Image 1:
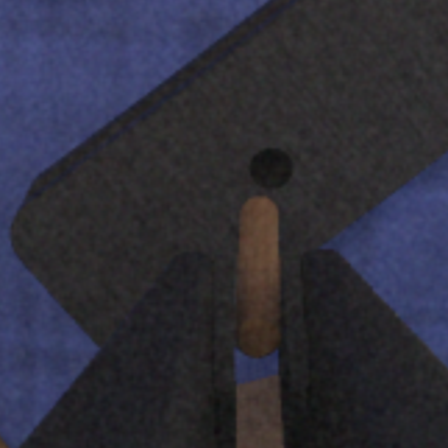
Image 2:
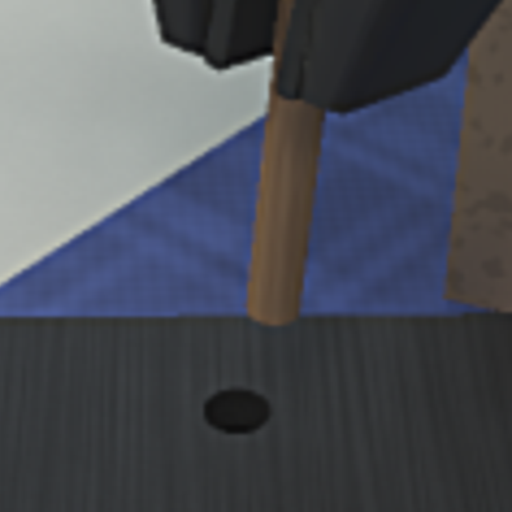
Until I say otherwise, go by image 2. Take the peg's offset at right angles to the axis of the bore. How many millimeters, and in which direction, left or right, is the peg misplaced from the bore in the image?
2.8 mm, right
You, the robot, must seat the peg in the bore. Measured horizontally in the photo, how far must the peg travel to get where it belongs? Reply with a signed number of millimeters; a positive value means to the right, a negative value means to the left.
-2.8 mm
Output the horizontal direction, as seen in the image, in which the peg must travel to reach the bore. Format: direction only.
left
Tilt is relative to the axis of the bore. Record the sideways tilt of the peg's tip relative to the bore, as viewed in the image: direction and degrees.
Left, 3°
